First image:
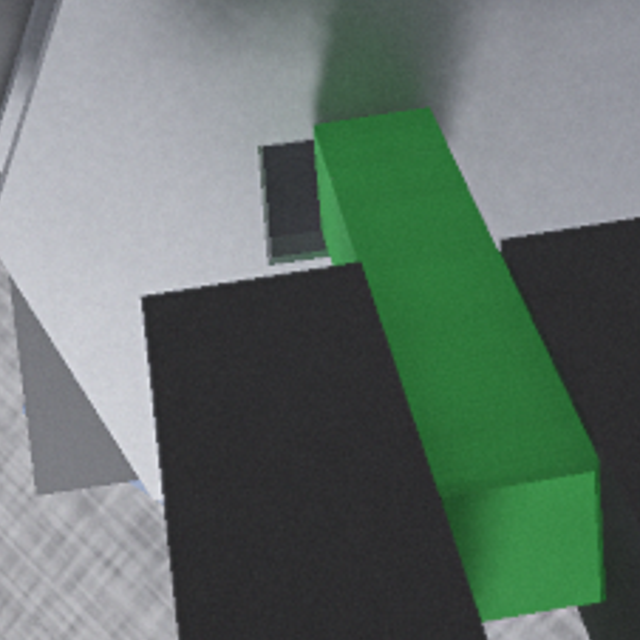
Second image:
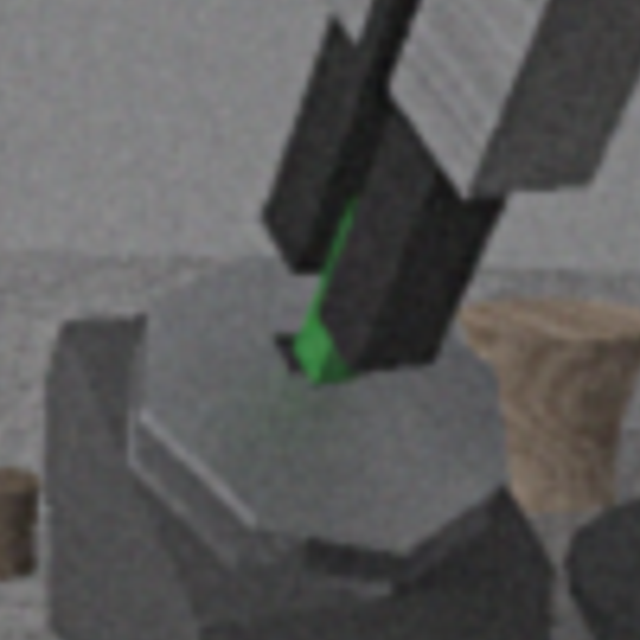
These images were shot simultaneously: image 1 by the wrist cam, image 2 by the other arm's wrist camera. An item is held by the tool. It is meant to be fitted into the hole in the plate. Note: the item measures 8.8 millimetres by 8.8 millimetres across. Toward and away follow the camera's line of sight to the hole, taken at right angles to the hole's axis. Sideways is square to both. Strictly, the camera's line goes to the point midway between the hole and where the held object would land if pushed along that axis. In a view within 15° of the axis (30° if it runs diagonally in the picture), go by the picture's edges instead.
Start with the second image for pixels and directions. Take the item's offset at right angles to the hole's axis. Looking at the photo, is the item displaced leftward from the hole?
No
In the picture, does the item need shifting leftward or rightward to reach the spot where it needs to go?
It needs shifting leftward.
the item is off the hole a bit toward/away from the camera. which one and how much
toward, 1.5 mm
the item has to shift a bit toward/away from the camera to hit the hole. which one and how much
away, 1.5 mm
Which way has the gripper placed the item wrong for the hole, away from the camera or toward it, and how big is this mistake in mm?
Toward the camera, 1.5 mm.
